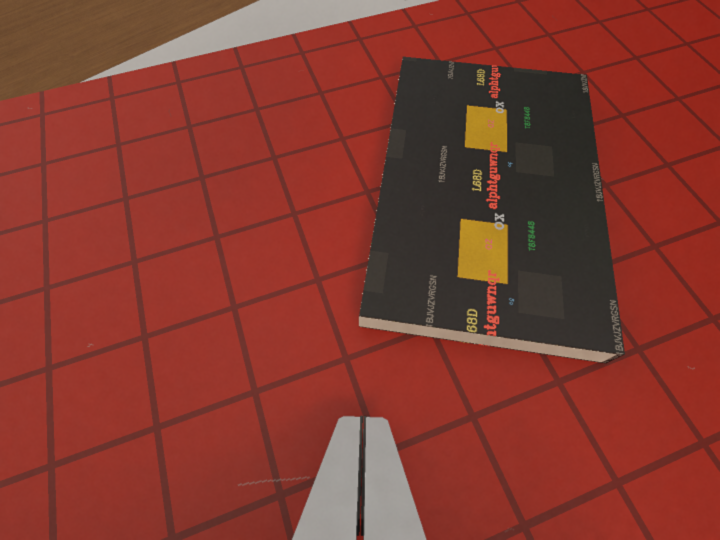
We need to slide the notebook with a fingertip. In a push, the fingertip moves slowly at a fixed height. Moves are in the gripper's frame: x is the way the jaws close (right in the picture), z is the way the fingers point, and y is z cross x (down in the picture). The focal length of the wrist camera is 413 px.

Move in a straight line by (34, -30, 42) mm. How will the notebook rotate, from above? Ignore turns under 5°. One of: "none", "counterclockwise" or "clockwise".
none

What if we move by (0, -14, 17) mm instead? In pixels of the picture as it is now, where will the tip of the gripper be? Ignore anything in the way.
(365, 349)
